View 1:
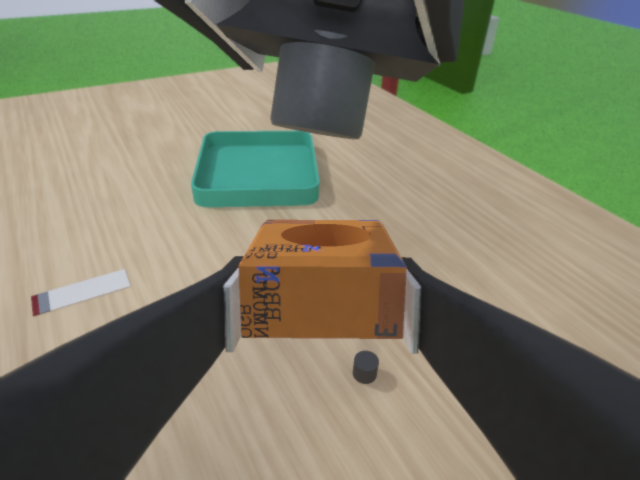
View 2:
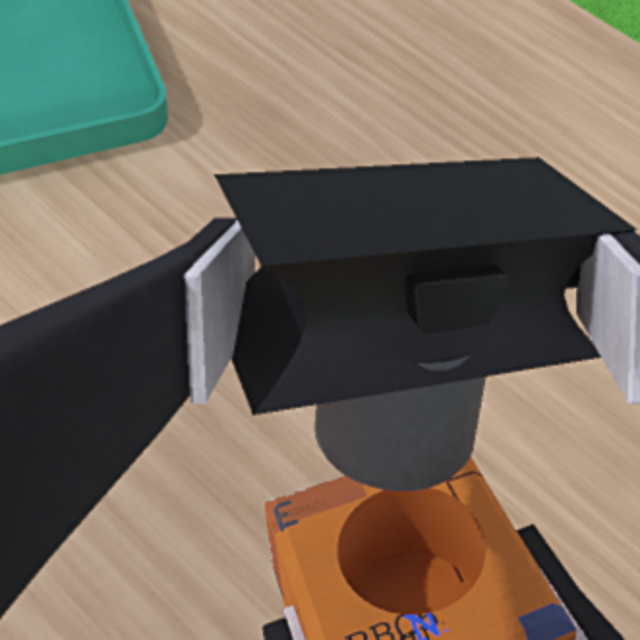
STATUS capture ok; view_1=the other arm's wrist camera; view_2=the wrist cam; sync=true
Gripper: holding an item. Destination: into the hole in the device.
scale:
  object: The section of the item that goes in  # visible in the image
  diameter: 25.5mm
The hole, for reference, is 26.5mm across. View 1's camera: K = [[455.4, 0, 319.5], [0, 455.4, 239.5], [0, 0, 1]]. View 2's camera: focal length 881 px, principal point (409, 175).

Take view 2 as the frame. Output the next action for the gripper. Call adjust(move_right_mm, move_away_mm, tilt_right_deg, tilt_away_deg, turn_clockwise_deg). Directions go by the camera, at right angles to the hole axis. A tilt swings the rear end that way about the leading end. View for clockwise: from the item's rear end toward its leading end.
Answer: adjust(2.7, 1.9, -7, -8, 0)
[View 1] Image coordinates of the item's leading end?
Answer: (315, 131)
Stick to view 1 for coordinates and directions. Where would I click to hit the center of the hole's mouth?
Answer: (326, 234)
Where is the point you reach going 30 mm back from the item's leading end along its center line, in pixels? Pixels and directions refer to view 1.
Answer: (334, 16)
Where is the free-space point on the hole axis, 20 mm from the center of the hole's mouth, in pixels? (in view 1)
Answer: (326, 165)
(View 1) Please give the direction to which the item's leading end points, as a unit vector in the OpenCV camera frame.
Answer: [-0.17, 0.97, 0.18]
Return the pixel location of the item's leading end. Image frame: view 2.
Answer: (394, 436)
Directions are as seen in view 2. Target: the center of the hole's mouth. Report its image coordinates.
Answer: (411, 545)
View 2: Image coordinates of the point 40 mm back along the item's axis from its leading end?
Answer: (423, 210)
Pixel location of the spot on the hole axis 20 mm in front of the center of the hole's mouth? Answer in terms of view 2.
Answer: (410, 467)
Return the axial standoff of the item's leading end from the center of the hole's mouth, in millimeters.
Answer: 29.2 mm
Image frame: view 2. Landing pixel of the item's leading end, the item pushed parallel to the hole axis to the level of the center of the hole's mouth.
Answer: (396, 554)
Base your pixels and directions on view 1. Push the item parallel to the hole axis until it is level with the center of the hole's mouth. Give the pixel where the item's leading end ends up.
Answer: (315, 234)
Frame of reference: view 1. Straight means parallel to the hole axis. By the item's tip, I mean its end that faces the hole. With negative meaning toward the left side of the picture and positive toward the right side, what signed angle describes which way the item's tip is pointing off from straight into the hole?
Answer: -9°
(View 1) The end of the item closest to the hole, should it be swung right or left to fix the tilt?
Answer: It should be swung right.
